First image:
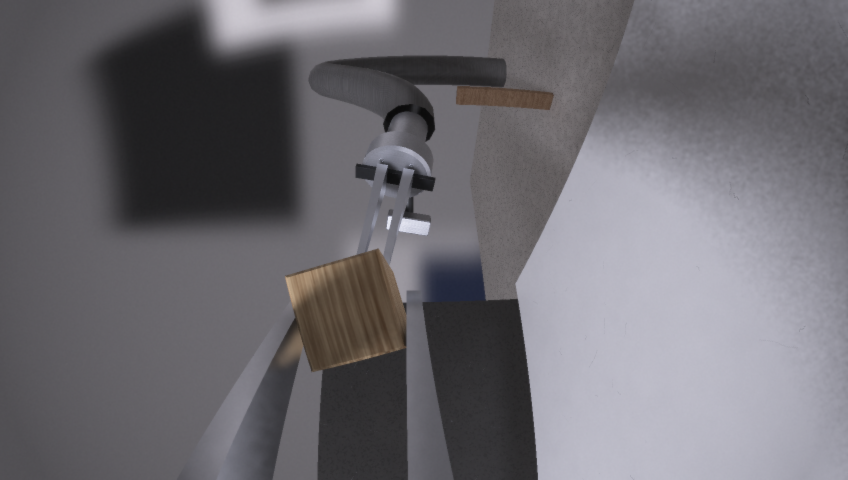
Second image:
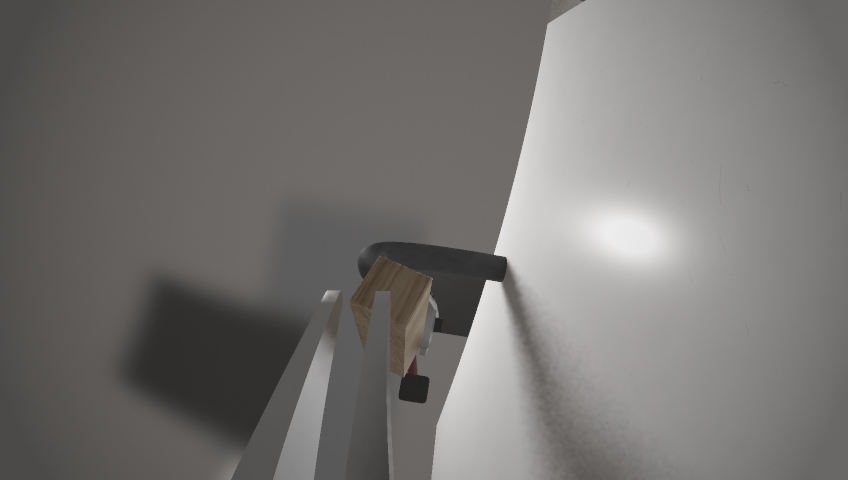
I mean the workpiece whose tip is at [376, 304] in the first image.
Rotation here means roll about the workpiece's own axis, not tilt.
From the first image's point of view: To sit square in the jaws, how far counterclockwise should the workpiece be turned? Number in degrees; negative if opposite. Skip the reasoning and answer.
-16

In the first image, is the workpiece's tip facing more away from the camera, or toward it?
away

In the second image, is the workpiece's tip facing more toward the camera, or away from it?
toward

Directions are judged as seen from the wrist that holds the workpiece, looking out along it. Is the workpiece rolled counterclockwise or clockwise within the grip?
counterclockwise
